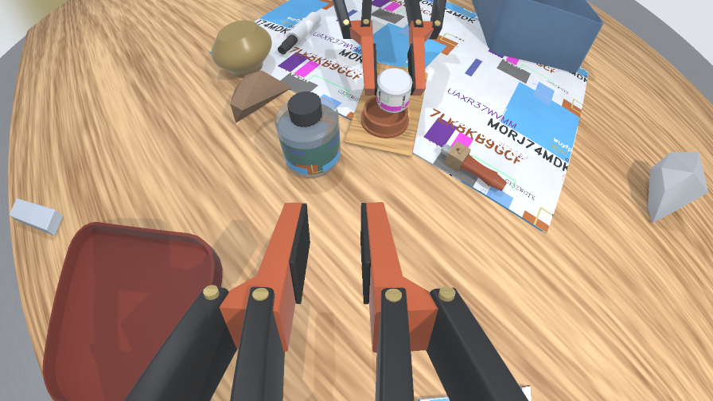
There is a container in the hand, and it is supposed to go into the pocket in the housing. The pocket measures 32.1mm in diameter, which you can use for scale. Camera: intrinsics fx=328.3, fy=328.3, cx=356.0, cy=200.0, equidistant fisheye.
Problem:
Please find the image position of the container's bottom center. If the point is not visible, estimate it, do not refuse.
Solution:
(392, 100)
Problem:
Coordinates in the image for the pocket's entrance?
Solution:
(385, 109)
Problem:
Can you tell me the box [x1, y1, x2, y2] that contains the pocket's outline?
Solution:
[366, 96, 405, 124]
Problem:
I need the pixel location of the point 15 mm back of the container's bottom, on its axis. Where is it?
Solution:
(393, 89)
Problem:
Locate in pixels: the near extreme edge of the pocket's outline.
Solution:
(384, 124)
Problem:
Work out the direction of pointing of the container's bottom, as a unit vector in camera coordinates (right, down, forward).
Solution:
[0.03, 0.32, 0.95]
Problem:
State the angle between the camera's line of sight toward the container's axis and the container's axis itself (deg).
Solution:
36.5
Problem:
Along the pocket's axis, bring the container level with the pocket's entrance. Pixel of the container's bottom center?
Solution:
(392, 106)
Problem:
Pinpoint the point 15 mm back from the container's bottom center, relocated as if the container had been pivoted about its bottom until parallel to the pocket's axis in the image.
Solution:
(394, 87)
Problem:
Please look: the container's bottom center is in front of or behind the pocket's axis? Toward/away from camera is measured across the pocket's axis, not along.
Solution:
behind
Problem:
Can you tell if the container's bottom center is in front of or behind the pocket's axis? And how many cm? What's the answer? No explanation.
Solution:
0.53 cm behind
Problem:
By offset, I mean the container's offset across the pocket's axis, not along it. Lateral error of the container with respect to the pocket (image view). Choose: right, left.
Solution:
Right
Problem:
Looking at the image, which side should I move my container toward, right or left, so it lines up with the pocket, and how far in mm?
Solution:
Left, 4.7 mm
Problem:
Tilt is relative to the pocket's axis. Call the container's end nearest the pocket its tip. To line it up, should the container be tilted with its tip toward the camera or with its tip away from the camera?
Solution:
Tilt it 9.9° with its tip toward the camera.
